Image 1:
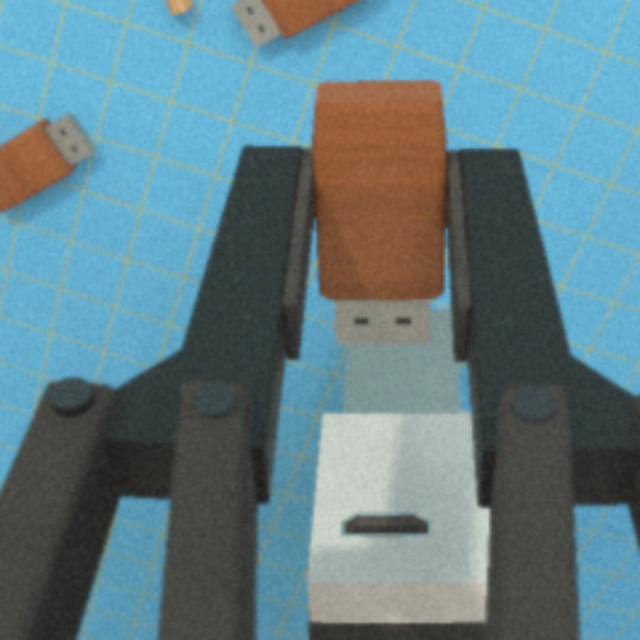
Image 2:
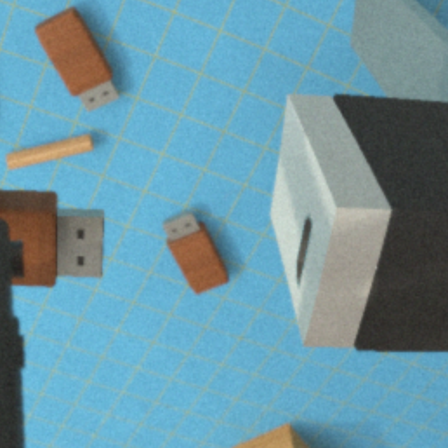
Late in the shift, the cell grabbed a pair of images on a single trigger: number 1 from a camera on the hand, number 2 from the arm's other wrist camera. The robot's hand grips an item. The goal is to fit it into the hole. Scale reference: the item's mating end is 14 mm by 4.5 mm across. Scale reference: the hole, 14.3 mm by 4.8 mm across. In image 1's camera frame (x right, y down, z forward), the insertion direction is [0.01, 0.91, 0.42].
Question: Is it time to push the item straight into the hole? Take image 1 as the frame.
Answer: Yes. It's lined up and straight, so slide it straight in.
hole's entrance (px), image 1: [386, 524]
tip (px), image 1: [382, 336]
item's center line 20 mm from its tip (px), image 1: [380, 219]
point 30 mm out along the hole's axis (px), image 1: [384, 385]
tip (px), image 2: [103, 241]
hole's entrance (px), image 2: [303, 248]
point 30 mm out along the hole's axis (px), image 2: [151, 243]
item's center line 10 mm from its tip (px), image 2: [51, 239]
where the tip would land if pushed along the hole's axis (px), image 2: [303, 249]
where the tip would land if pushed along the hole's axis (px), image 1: [385, 524]
